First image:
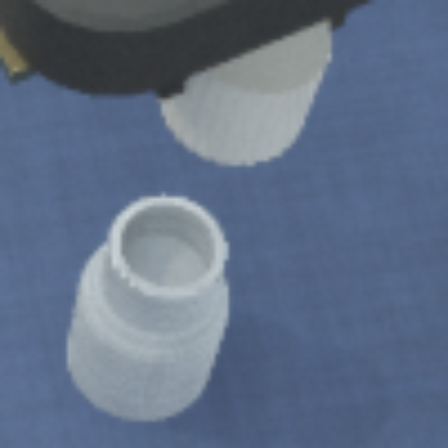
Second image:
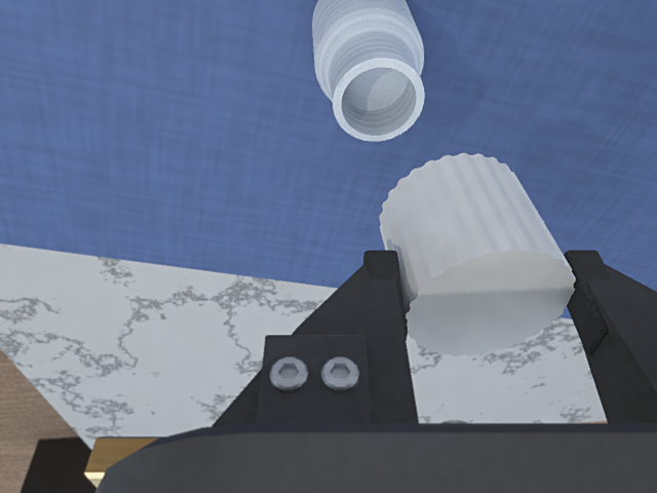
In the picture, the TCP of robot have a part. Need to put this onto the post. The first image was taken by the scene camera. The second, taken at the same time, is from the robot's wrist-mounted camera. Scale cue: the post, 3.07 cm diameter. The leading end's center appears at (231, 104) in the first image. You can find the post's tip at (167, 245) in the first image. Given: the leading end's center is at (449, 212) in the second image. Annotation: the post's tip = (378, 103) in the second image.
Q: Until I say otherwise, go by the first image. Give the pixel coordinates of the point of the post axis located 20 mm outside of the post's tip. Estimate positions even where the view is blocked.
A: (178, 207)
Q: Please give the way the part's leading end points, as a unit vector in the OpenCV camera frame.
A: [-0.07, 0.53, 0.85]
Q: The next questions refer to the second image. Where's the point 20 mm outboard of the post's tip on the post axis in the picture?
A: (386, 136)
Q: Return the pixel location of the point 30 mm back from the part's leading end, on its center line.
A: (488, 307)
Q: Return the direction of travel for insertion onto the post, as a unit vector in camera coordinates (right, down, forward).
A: [-0.05, -0.71, 0.70]
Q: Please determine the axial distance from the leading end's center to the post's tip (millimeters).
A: 58.4 mm
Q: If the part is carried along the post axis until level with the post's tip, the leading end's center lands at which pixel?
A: (410, 95)
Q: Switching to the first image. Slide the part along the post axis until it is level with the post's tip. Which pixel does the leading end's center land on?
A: (197, 223)
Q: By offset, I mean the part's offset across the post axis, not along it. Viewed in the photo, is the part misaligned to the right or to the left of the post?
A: Right
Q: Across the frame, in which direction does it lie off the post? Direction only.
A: right
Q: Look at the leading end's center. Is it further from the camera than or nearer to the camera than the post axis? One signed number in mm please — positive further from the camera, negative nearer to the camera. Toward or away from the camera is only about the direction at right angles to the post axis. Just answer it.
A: 8.9
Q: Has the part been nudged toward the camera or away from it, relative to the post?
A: Away from it
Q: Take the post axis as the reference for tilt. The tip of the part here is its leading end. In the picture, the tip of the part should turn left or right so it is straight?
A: right
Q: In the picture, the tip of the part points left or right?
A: left
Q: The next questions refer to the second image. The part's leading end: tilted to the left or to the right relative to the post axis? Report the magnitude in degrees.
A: Left, 3.0°
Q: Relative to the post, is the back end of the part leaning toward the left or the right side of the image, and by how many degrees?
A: Toward the right side, 3.0 degrees
